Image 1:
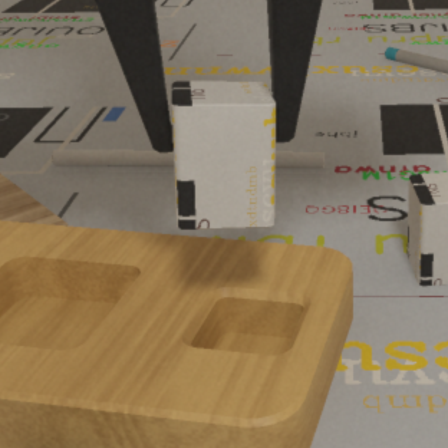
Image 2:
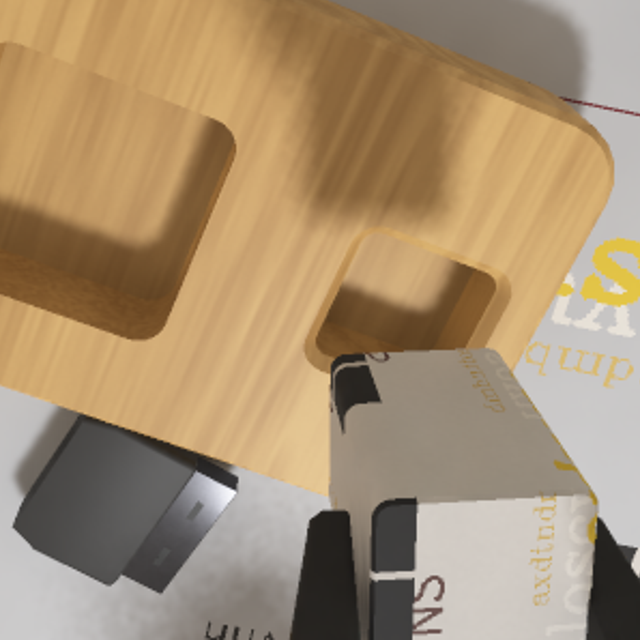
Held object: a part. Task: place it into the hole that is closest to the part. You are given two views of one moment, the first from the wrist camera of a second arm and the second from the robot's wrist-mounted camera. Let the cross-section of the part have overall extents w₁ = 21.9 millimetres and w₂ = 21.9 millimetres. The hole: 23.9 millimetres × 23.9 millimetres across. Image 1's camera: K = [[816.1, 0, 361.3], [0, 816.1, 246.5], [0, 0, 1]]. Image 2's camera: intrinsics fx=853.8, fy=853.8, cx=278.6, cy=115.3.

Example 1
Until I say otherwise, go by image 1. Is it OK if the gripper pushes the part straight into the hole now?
No. Swing the part's back end 4° left and 5° towards the camera, pivoting on its leading end. Turn it 22° clockwise, as seen from its back end. Move the part 4 mm right and 2 mm towards the camera. Then slide it straight in.
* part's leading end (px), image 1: (223, 211)
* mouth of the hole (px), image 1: (248, 318)
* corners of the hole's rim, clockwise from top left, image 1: (218, 289), (305, 297), (282, 351), (186, 341)
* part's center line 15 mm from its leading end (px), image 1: (222, 150)
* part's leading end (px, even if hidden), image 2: (413, 427)
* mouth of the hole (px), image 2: (406, 320)
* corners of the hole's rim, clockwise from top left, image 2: (369, 233), (505, 284), (441, 403), (310, 356)
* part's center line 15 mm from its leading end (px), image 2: (444, 504)
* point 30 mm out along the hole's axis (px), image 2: (440, 441)
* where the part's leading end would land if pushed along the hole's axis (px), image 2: (385, 310)
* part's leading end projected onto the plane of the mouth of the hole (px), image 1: (234, 316)
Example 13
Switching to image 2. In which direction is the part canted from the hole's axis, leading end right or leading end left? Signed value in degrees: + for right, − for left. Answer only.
-6
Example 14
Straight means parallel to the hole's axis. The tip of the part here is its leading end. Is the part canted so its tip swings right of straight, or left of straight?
Left
